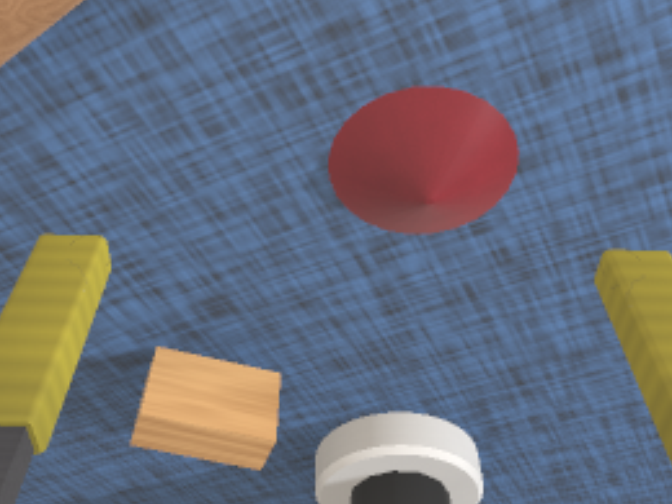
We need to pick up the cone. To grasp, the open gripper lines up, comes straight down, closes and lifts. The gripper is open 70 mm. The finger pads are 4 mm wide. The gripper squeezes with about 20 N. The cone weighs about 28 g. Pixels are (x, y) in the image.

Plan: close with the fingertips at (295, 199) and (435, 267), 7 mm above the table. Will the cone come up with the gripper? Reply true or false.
false
